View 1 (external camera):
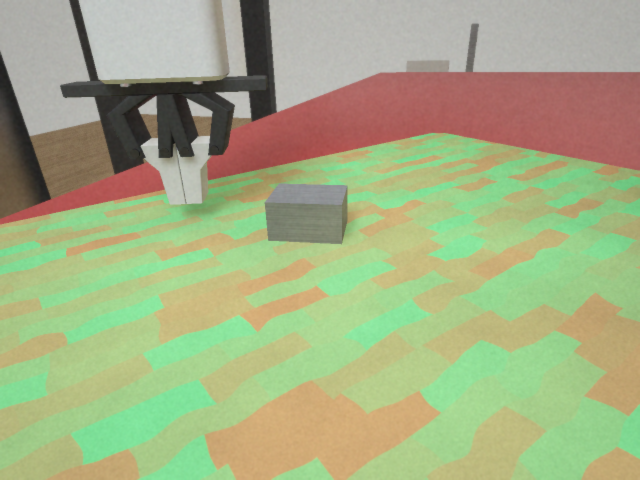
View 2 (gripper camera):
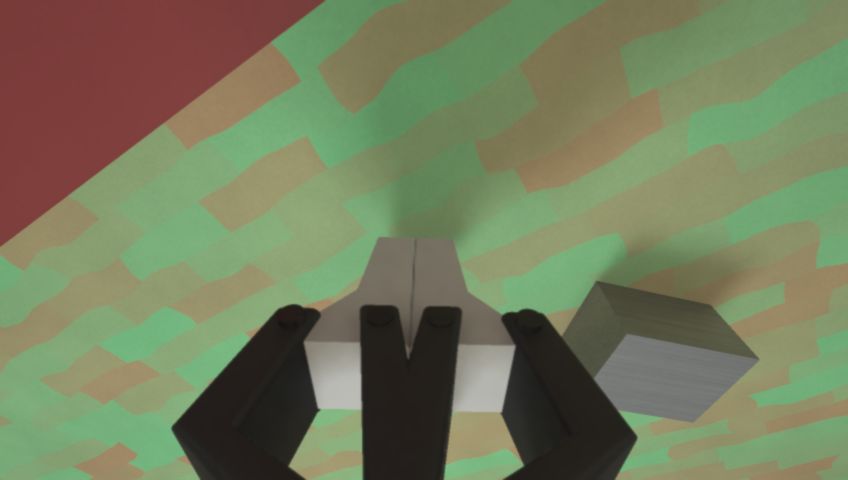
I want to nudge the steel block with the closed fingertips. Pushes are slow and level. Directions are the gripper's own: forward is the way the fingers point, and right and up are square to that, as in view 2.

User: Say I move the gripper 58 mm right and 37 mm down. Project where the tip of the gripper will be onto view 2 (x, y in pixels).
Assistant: (608, 370)

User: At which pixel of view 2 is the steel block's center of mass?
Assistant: (645, 352)

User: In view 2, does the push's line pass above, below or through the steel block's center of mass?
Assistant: Below it

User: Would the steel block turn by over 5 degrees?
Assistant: Yes.
